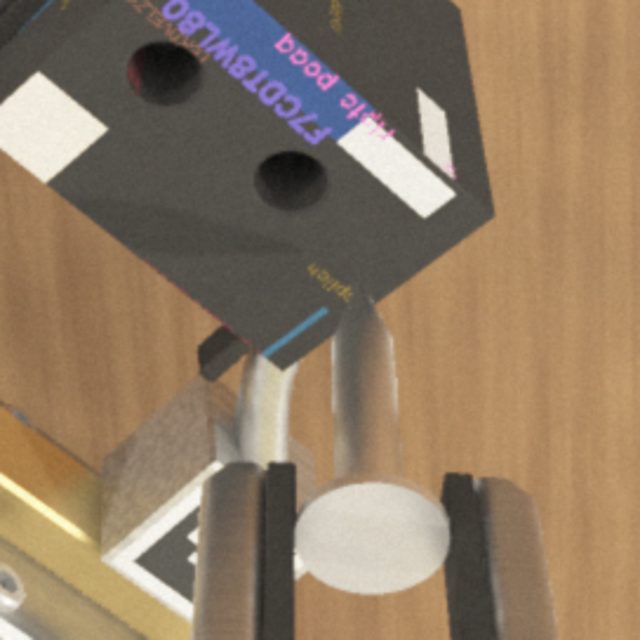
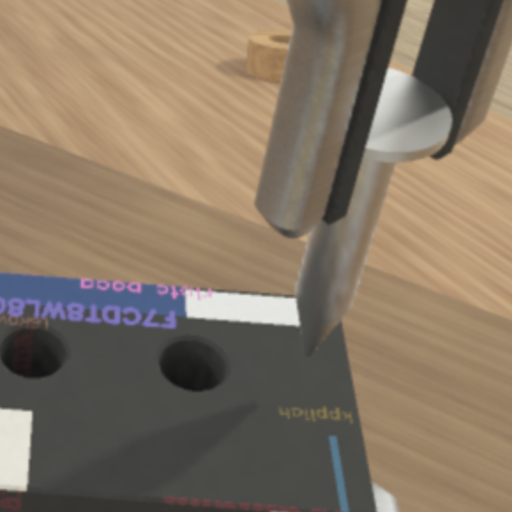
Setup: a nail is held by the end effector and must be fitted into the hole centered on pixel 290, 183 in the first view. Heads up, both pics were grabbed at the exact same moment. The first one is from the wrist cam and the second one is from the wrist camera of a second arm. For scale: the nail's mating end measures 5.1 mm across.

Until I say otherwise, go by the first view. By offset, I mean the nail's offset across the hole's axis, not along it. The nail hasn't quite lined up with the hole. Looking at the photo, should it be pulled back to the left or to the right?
It should be pulled back to the left.

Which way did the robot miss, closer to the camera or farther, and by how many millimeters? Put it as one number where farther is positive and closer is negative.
+8.1 mm
